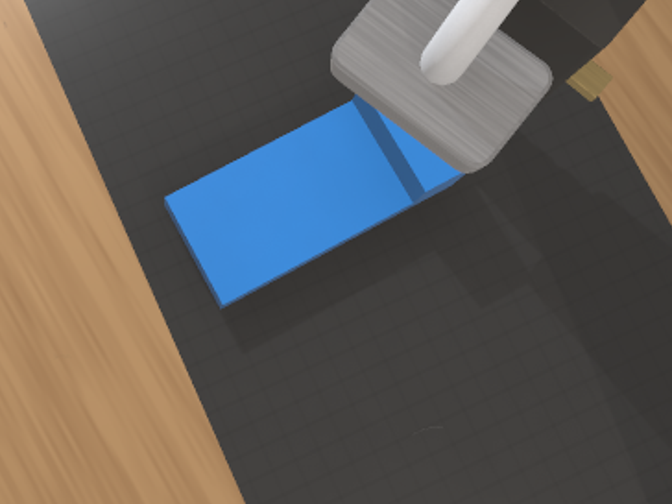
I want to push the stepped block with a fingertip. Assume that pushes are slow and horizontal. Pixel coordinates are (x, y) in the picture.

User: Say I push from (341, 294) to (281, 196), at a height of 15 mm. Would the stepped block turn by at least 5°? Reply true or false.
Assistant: true
